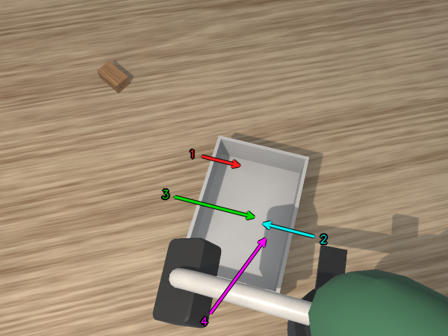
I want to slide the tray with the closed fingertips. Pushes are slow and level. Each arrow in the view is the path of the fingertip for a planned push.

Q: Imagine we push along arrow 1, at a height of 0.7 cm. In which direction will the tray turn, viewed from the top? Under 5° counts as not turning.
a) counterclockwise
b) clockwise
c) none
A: b
